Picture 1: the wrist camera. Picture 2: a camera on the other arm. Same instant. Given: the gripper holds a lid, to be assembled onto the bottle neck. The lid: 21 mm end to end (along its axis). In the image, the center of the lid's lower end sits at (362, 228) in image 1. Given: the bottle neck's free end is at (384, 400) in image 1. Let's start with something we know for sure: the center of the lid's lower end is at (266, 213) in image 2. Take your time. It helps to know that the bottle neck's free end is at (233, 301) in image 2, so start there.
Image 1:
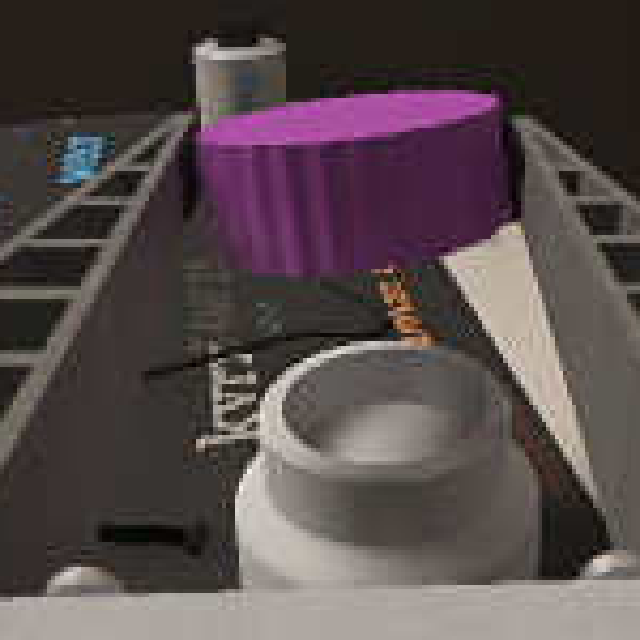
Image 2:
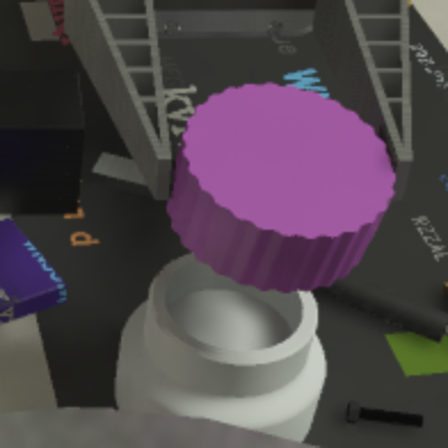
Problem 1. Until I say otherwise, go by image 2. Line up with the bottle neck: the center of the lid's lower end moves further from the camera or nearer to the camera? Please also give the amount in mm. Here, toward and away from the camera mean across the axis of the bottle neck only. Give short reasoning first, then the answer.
Image 2: leading end at (266, 213), bottle neck at (233, 301)
Image 1: leading end at (362, 228), bottle neck at (384, 400)
Let g be the gap along the axis, d the offset away from image 2's camera, and s the offset to the right in image 2
s ≈ 3.6 mm
In image 2 it looks 24.3 mm out along the axis: 0.74 g + 0.67 d = 24.3
In image 1 it looks 30.3 mm out along the axis: 0.84 g - 0.53 d + 0.13 s = 30.3
Solving: g = 34.4 mm, d = -1.7 mm
Final answer: further, 1.7 mm

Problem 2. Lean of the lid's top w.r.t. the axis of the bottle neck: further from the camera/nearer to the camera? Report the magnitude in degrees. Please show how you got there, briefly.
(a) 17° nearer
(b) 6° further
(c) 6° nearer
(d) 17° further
If it were straight, the lid would be seen about 52° from end-on
It's seen about 46° from end-on
Its top leans 52 - 46 = 6° nearer to the camera, so its leading end points further from the camera
Final answer: c
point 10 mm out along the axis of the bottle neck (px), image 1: (383, 354)
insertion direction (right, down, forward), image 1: [0.02, 0.93, 0.36]
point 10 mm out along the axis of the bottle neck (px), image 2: (239, 275)
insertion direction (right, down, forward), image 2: [-0.04, 0.70, 0.71]
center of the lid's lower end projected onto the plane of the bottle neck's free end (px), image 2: (245, 308)
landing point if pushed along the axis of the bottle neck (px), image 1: (369, 393)

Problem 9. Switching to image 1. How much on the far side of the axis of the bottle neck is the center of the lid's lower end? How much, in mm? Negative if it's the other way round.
2.7

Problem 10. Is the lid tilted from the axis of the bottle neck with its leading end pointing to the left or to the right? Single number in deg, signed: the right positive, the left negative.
5

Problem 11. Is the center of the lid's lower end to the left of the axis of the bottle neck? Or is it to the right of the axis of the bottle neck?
left

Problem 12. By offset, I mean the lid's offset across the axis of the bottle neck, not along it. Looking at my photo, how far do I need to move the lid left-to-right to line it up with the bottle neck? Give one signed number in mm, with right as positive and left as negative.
+3.0 mm
